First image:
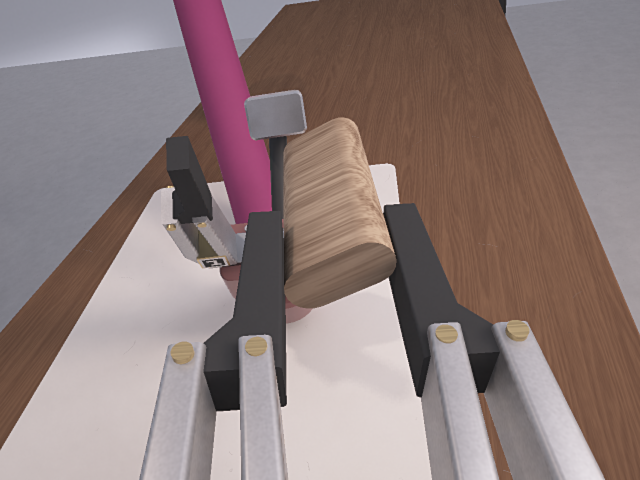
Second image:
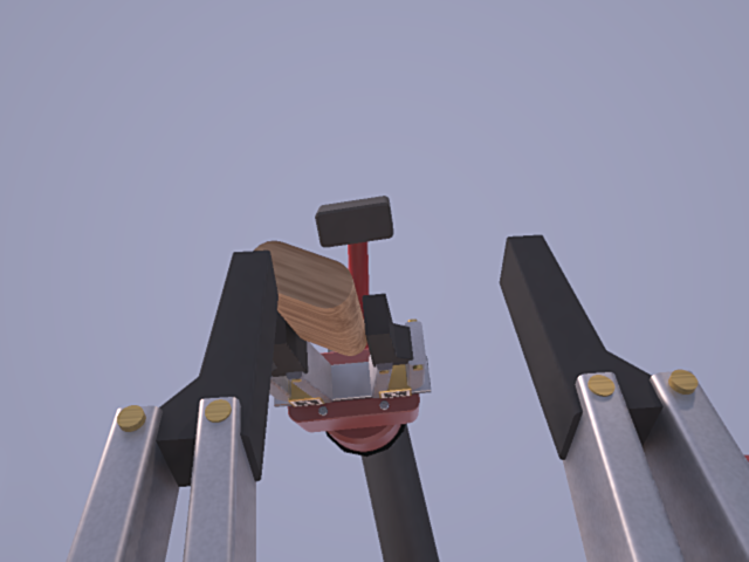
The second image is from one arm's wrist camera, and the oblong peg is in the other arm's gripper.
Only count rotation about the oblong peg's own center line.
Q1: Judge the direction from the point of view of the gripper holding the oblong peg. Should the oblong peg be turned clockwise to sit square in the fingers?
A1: yes
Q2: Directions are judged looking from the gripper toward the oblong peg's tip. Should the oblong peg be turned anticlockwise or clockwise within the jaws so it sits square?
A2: clockwise
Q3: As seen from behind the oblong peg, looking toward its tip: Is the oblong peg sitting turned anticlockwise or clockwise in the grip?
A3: anticlockwise
